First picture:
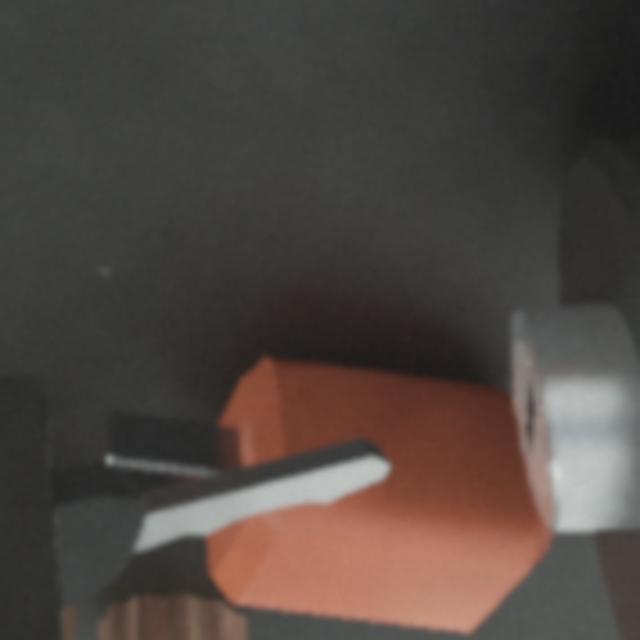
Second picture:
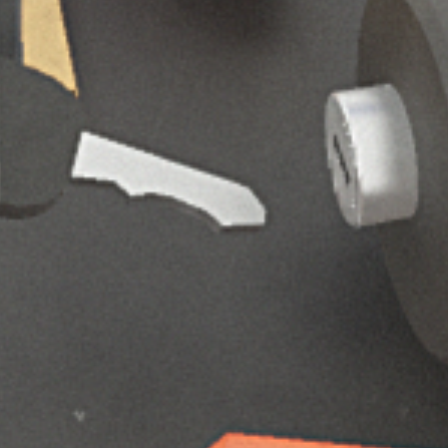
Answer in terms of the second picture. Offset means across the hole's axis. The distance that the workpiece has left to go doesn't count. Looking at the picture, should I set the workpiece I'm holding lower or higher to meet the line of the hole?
higher

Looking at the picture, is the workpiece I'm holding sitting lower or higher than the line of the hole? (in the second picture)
lower

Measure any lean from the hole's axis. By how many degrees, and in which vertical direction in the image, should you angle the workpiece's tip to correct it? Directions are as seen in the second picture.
27.5° up

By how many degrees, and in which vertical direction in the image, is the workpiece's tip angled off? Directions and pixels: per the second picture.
27.5° down

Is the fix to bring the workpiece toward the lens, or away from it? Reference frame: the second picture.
Away from the lens, 4.5 mm.

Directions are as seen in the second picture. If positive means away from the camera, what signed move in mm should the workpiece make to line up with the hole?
+4.5 mm

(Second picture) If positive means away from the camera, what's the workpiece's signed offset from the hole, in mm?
-4.5 mm

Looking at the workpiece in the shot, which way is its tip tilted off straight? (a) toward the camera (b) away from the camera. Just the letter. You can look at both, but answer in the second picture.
b

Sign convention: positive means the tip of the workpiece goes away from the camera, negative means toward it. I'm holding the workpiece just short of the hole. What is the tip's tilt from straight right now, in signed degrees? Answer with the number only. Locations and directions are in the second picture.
6.6

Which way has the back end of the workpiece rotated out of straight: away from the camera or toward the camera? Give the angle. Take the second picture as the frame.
Toward the camera, 6.6°
